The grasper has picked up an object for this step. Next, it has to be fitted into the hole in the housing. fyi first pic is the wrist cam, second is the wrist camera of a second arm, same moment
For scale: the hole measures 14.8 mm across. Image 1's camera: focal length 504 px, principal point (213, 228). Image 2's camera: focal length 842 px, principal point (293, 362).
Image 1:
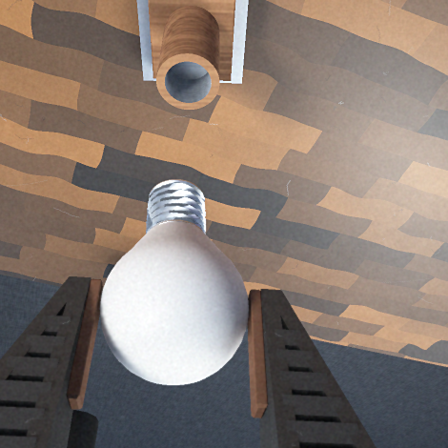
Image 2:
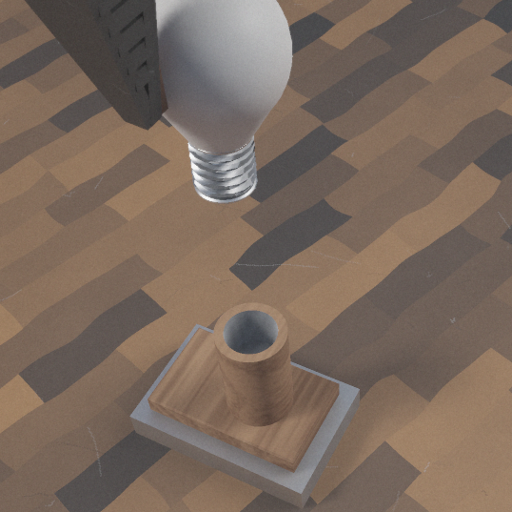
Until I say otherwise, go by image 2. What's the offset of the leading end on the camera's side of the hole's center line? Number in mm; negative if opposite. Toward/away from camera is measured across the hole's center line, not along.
0.0

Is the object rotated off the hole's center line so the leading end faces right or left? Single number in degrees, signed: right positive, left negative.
-2

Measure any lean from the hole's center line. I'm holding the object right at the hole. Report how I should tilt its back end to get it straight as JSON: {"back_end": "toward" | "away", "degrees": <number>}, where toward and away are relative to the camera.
{"back_end": "toward", "degrees": 2}
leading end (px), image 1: (176, 198)
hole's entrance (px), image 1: (188, 82)
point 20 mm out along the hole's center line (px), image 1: (185, 120)
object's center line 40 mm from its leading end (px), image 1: (174, 345)
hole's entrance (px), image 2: (250, 331)
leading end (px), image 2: (225, 184)
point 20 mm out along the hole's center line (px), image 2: (243, 282)
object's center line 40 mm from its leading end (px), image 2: (208, 10)
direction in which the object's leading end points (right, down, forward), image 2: [0.01, 0.61, 0.79]
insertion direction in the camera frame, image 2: [0.05, 0.57, 0.82]
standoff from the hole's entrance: 52.9 mm
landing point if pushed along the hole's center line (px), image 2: (247, 332)
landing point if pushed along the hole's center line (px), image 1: (186, 81)

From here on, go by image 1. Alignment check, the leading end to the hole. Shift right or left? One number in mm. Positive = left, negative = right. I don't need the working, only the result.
-0.6

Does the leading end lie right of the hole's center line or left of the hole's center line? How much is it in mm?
left, 0.6 mm
